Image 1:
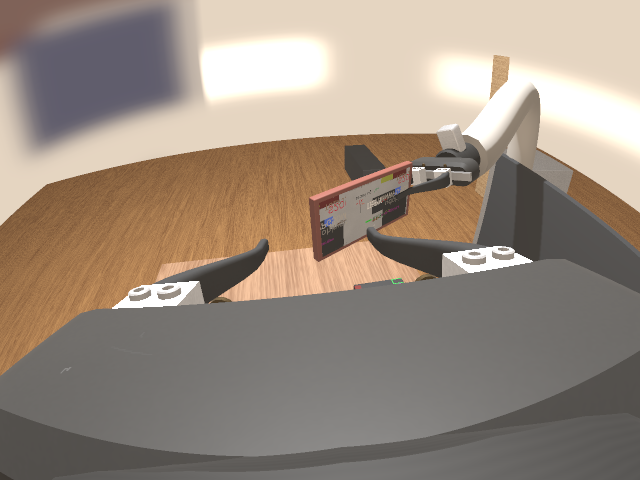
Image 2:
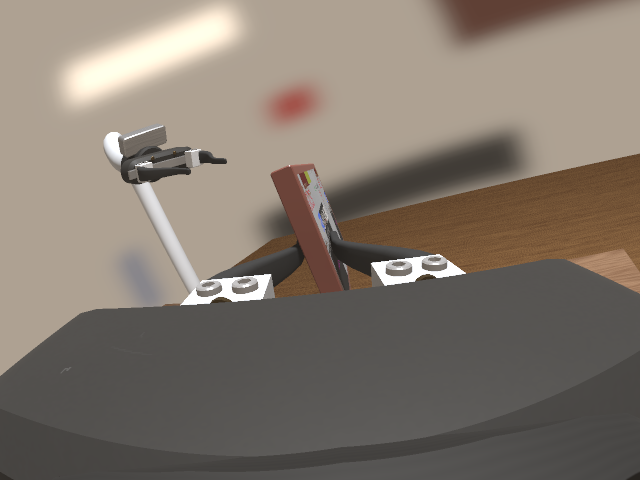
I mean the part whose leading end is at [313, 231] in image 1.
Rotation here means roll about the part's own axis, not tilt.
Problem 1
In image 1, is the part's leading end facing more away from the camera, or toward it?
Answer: Toward
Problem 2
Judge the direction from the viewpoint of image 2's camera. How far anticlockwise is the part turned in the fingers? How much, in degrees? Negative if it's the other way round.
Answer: 16
